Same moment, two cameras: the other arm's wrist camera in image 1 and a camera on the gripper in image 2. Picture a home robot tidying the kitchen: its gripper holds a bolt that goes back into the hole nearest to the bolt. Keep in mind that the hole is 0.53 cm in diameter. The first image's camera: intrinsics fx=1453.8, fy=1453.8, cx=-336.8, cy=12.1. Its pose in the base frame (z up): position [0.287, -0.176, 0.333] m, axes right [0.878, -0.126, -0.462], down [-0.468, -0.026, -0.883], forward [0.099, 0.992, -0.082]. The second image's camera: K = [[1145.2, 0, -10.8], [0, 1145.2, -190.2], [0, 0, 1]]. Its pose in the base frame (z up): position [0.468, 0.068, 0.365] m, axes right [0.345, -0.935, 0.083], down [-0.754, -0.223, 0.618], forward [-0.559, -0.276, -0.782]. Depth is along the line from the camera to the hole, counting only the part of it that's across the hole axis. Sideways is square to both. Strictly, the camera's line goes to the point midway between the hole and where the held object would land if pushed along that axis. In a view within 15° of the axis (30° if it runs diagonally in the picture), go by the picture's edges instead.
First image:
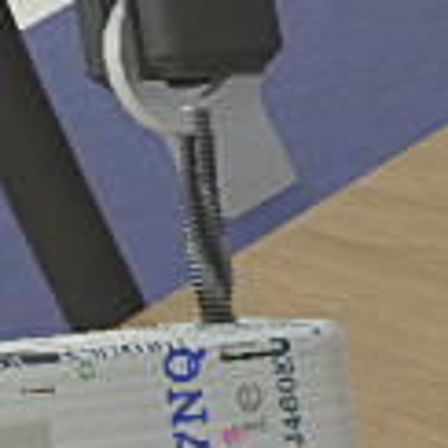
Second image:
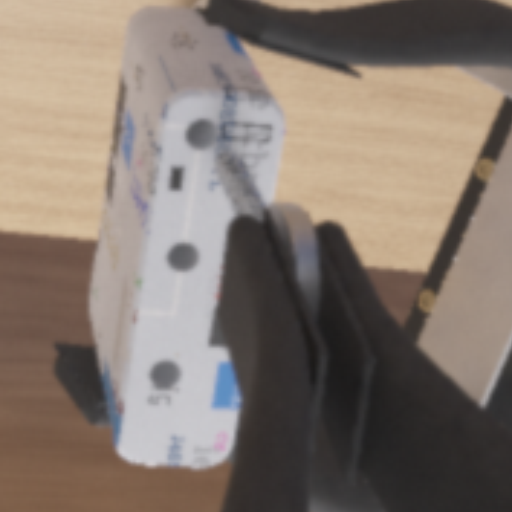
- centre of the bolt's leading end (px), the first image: (217, 326)
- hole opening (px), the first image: (224, 323)
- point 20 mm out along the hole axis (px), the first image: (200, 145)
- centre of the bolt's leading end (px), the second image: (228, 164)
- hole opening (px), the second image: (201, 134)
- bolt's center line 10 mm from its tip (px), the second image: (244, 197)
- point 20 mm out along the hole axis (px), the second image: (232, 203)
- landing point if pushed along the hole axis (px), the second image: (228, 164)
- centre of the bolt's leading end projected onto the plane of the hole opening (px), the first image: (218, 328)
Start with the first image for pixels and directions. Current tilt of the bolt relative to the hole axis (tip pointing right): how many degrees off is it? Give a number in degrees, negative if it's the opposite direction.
-0.6
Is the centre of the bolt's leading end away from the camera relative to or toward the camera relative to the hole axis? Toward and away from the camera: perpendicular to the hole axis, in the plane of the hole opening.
toward
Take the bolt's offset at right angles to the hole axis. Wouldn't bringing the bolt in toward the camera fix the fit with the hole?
No
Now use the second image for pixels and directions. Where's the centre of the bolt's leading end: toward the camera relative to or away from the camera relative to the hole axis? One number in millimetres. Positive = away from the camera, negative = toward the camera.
6.4
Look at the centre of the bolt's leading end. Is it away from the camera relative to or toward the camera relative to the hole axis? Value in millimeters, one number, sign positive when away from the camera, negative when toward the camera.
6.4
